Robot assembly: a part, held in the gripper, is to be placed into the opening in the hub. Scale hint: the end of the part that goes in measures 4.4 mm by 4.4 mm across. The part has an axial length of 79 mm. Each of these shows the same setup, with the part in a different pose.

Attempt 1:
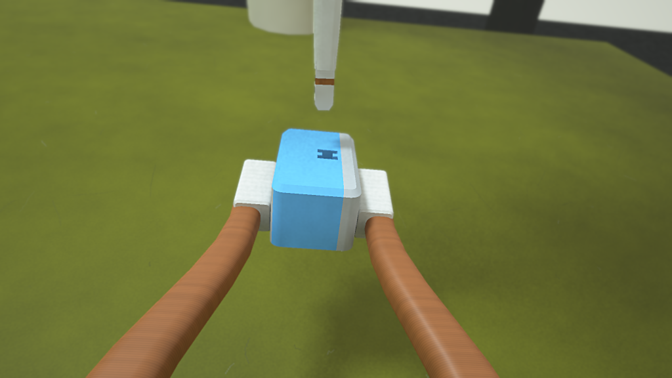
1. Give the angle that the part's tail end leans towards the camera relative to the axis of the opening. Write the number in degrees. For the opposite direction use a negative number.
-3

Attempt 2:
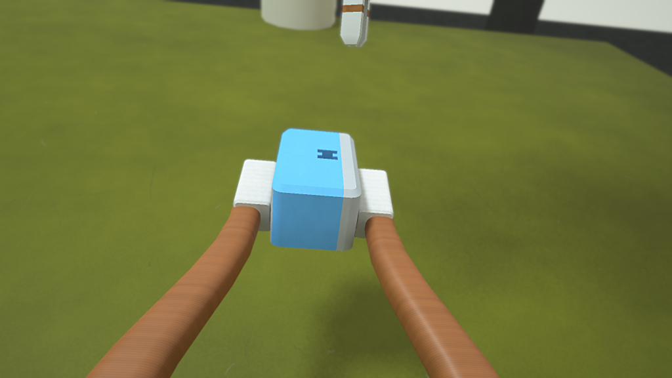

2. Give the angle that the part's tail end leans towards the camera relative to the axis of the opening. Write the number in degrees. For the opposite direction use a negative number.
-24

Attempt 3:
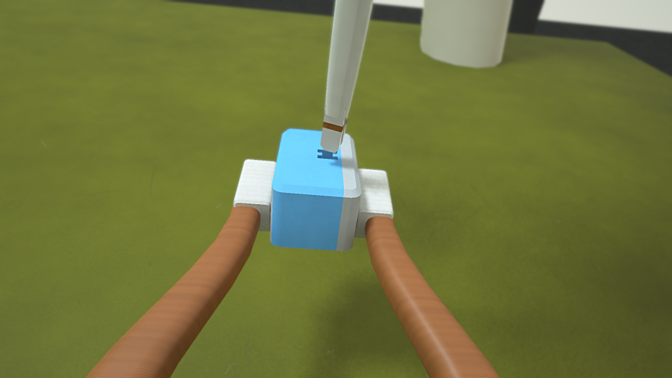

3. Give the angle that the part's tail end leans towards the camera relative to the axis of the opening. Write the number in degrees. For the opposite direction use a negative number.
8

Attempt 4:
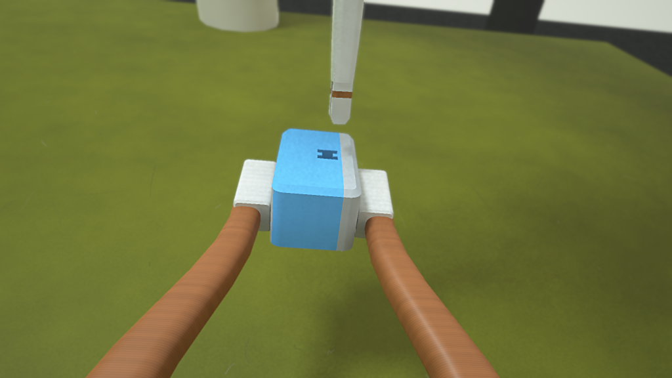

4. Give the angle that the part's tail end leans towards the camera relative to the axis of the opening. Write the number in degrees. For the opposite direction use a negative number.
-8

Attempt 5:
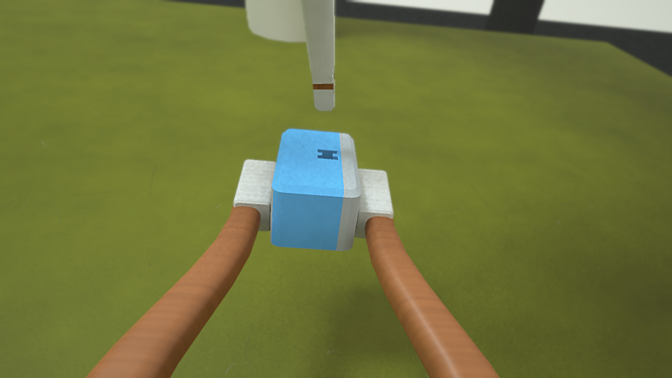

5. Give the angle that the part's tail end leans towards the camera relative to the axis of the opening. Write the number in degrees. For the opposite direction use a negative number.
17

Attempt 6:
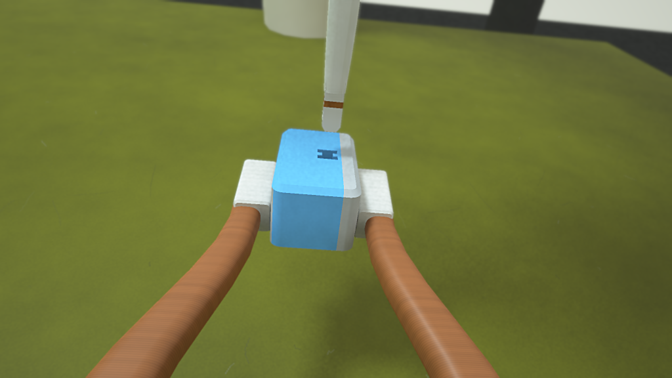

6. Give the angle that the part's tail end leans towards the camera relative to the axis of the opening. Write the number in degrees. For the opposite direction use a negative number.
0

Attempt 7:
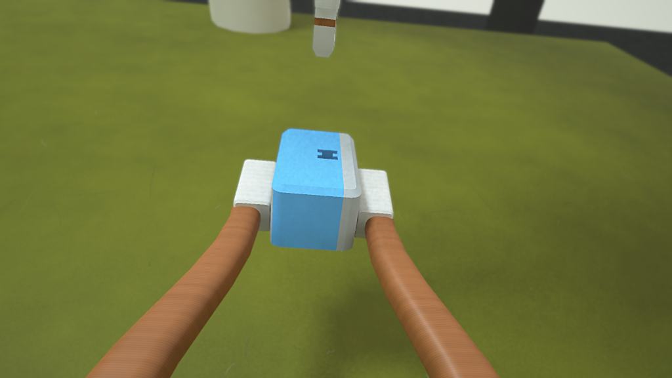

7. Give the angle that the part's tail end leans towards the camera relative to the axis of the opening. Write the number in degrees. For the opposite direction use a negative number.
-2

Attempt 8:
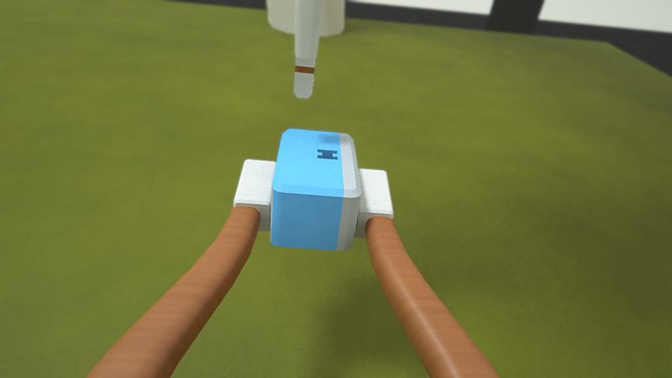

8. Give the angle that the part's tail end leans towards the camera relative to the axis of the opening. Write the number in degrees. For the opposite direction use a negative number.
0
